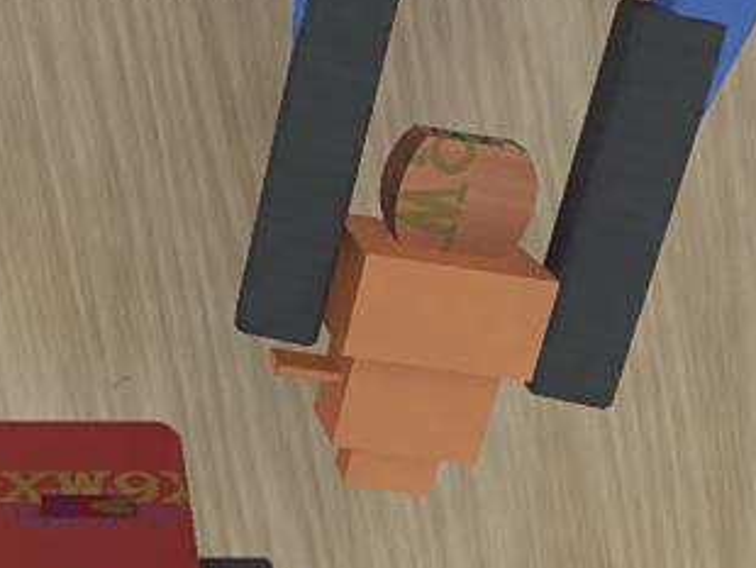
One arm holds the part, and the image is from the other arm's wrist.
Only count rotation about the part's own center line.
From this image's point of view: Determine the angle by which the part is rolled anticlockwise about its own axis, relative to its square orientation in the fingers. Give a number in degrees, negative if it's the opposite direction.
12
